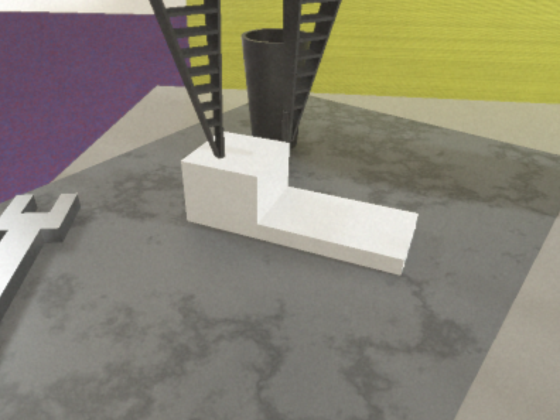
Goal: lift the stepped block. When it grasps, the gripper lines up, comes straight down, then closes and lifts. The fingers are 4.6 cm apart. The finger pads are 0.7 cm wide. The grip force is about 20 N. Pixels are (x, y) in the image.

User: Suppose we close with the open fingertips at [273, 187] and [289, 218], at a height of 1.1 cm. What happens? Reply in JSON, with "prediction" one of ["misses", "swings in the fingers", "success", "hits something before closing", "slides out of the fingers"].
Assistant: {"prediction": "hits something before closing"}
